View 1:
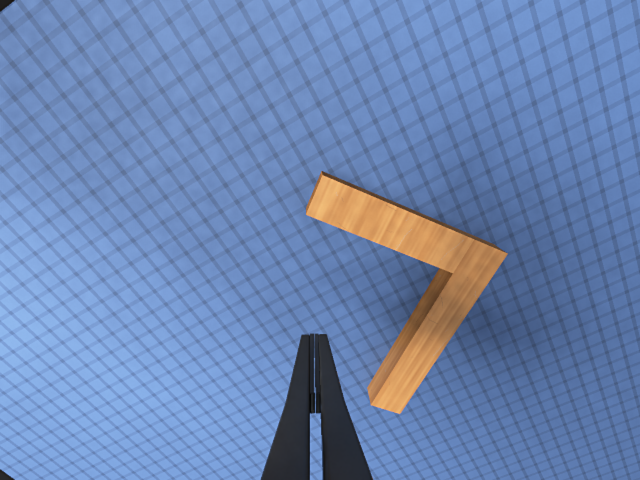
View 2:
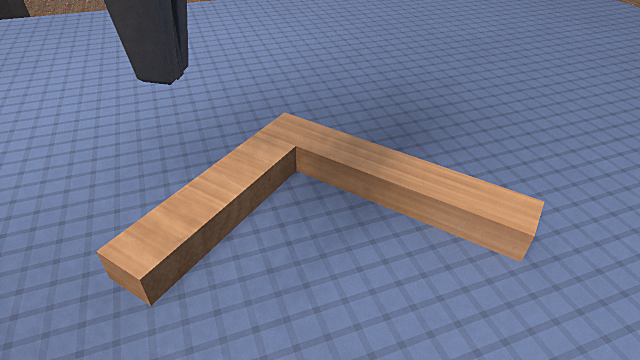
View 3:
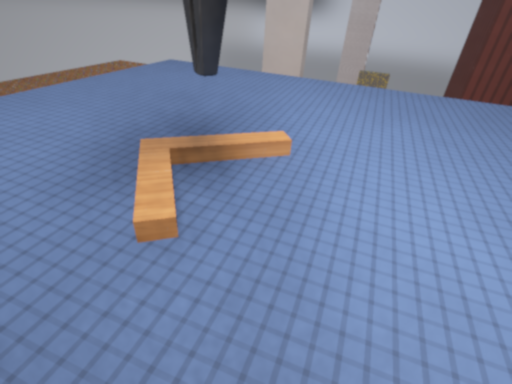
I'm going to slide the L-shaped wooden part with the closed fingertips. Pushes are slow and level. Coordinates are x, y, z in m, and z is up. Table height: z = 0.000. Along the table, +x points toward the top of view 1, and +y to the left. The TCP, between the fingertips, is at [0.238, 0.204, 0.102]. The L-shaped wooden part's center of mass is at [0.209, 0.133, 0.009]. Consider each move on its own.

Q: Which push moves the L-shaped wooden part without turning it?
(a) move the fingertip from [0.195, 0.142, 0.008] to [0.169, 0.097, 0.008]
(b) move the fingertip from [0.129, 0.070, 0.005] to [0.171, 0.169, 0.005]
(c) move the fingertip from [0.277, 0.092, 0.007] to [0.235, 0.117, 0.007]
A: (c)

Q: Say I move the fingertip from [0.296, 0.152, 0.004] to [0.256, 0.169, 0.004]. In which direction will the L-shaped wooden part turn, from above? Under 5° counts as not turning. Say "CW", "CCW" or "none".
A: CCW

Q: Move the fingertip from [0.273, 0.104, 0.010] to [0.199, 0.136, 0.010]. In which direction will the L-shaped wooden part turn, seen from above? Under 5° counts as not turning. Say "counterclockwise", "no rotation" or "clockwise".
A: no rotation

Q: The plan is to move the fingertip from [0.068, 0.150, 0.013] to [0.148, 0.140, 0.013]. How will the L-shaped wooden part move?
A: It slides along with almost no turn.

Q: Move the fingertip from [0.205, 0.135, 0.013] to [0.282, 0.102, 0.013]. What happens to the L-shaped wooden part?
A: It slides along with almost no turn.

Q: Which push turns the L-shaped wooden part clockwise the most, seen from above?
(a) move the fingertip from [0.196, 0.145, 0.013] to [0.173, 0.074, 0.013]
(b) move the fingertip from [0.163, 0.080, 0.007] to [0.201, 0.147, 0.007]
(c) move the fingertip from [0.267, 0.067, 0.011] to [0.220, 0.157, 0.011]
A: (b)

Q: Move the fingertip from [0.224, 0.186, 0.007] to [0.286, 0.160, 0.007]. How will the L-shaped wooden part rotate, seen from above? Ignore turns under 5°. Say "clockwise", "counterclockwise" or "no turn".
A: clockwise

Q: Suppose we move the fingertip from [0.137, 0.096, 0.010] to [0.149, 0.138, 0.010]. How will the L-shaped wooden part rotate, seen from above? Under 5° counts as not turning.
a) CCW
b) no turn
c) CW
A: c
